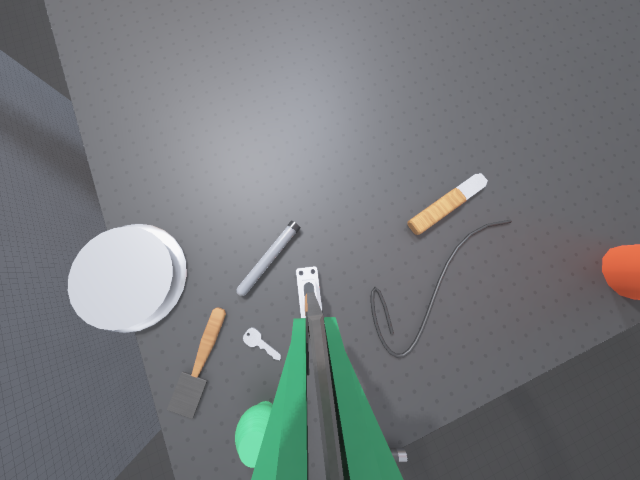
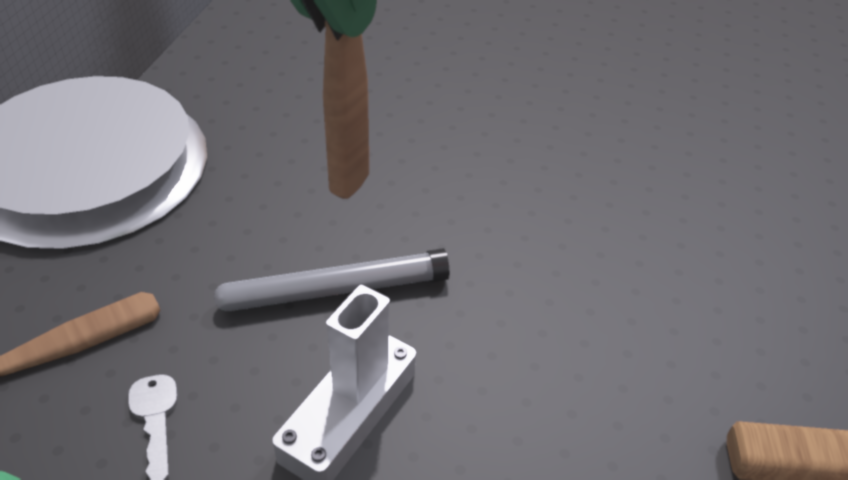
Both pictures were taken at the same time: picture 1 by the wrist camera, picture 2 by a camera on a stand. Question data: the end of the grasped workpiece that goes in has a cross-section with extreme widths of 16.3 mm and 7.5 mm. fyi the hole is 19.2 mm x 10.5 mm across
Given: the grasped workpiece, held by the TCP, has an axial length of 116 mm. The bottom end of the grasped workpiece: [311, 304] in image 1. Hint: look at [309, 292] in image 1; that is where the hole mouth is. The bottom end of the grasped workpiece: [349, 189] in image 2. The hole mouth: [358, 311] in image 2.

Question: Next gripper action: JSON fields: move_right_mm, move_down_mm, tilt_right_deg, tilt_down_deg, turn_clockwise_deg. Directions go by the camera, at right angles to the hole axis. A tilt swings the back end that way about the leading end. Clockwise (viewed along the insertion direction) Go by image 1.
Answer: {"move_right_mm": -0.4, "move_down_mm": -2.1, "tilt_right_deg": 0, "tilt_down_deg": 0, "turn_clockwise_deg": 0}
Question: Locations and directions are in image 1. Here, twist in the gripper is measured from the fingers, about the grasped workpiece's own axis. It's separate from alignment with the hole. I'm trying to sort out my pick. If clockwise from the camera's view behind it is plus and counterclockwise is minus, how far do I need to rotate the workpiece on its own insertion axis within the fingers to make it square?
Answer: 5°
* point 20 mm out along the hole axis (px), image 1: [309, 294]
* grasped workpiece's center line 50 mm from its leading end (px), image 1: [313, 320]
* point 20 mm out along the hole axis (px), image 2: [356, 275]
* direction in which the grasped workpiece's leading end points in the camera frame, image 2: [-0.03, 0.70, 0.72]
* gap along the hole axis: 6.2 cm
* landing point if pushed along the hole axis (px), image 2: [355, 315]
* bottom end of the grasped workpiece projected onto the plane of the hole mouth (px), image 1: [309, 294]
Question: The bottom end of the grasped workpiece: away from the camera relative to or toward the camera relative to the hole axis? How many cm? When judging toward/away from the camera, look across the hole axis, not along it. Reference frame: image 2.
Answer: toward, 0.2 cm
